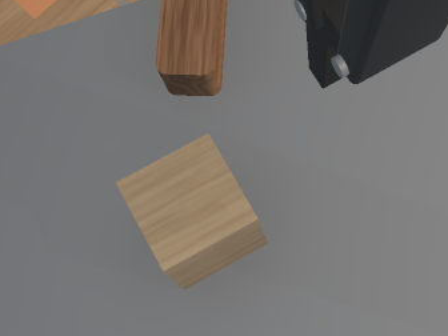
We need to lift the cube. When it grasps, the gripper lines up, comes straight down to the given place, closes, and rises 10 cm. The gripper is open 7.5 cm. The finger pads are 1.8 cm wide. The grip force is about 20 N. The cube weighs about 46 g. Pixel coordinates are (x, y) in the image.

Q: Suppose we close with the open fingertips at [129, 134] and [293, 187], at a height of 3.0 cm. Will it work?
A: No.
